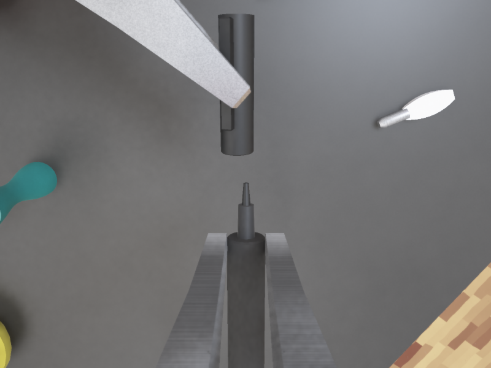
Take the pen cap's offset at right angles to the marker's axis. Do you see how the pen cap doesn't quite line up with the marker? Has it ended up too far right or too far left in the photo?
It's ended up too far left.

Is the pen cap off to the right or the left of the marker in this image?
The left

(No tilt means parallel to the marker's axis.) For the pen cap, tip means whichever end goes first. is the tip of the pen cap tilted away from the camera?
yes
